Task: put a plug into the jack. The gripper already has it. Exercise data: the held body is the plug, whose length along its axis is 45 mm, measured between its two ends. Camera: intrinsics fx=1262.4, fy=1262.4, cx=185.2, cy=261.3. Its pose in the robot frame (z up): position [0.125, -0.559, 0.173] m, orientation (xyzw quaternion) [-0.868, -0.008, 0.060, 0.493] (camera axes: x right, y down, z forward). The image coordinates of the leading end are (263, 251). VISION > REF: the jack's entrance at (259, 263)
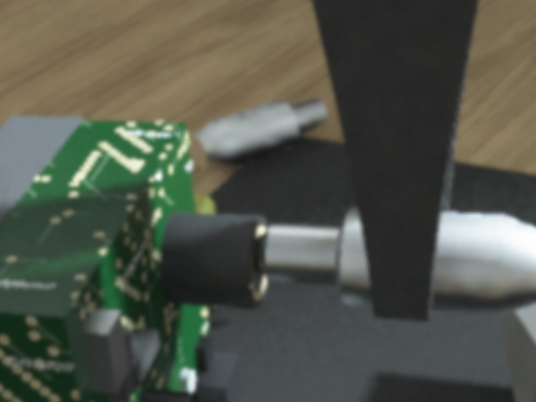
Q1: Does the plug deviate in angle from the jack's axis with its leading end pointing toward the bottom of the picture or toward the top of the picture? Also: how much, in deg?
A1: 0°
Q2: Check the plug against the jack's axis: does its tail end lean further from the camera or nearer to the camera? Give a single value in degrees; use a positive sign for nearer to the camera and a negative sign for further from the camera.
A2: 0
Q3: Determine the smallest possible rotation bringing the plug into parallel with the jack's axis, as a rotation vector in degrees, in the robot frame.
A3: [0, 0, 0]
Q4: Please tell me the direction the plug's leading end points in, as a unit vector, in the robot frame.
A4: [-0.98, 0.20, 0.00]
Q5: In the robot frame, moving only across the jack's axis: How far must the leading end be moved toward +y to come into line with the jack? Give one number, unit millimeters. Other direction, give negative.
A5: 2
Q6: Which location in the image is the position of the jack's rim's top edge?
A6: (261, 233)
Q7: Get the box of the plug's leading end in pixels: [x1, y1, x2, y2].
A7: [259, 231, 268, 272]
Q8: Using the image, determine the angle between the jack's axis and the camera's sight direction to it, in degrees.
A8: 77
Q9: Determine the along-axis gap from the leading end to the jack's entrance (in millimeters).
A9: 1
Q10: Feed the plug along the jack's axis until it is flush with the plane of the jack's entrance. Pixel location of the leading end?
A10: (255, 251)
